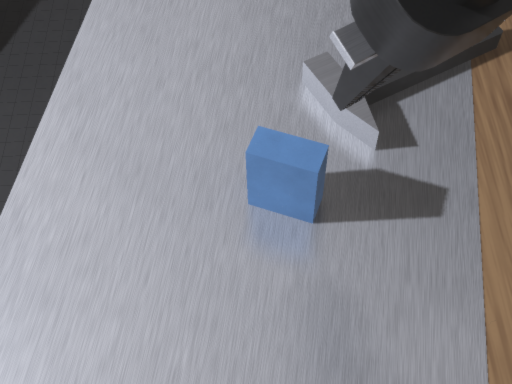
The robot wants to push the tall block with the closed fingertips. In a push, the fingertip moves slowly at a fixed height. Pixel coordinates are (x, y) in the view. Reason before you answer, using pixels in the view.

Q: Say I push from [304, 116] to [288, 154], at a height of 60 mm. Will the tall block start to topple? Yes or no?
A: Center of mass: [286, 176]
The push is 60 mm up, and the edge of the base is 14 mm past the center of mass.
Tipping takes table friction over about 0.2, and most tables have more.
Answer: Yes
